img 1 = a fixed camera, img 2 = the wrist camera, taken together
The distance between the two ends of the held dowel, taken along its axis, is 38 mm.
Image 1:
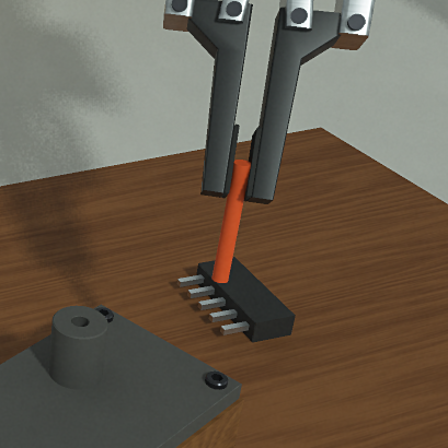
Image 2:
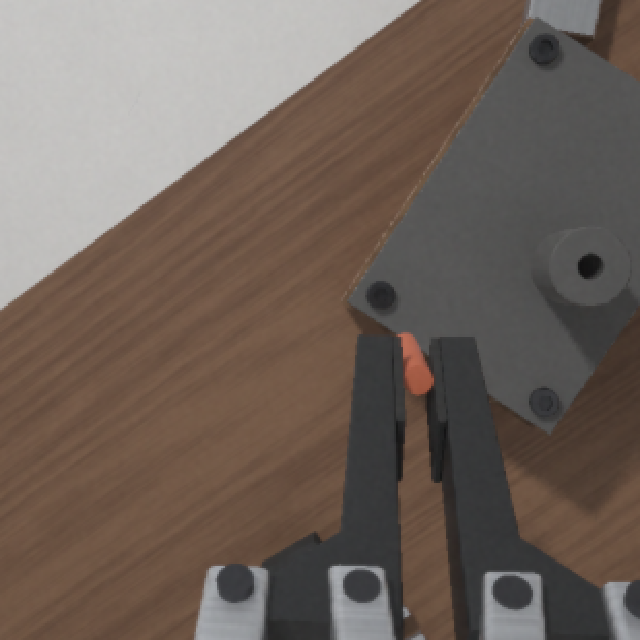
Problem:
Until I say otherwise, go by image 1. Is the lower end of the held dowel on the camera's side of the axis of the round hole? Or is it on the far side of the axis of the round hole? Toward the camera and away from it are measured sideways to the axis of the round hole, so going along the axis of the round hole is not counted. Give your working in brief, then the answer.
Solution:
Image 1: tip at (219,279), round hole at (80,321)
Image 2: tip at (405,345), round hole at (590,266)
Let g be the gap along the axis, d the offset away from image 1's camera, and s the offset to the right in image 1
s ≈ 38.5 mm
In image 1 it looks 17.0 mm out along the axis: 0.81 g + 0.59 d - 0.05 s = 17.0
In image 2 it looks 14.5 mm across the axis (down is positive): 1.0 d - 0.02 s = 14.5
Solving: g = 12.2 mm, d = 15.3 mm
Answer: far side
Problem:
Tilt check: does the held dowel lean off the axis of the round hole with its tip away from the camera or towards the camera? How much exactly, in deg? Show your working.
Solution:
If it were straight, the held dowel would be seen about 57° from end-on
It's seen about 61° from end-on
Its back end leans 61 - 57 = 4° away from the camera, so its tip points towards the camera
Answer: 4° towards
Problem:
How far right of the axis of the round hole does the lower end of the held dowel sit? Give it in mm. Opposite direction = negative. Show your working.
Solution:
Tip at (219,279), round hole at (80,321)
Gap along the axis ≈ 12.0 mm
Pushed straight in, it lands at (214,312)
Its miss has a component of 131.6 px right
Scale that way ≈ 3.42 px/mm
Offset = 131.6 / 3.42 = 38.5 mm
Answer: 38.5
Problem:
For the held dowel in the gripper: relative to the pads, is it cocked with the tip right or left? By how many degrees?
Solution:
0°
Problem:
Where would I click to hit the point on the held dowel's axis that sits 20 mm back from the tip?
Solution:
(231,219)
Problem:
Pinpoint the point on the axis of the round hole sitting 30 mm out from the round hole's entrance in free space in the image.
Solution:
(88,236)
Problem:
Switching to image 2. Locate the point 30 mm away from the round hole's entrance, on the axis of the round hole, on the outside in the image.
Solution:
(637,265)
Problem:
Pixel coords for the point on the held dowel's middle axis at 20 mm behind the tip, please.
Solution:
(411,361)
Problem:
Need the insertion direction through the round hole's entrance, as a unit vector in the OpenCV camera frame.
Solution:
[0.07, -0.04, 1.00]
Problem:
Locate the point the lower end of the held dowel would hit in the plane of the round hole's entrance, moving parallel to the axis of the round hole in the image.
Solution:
(401,340)
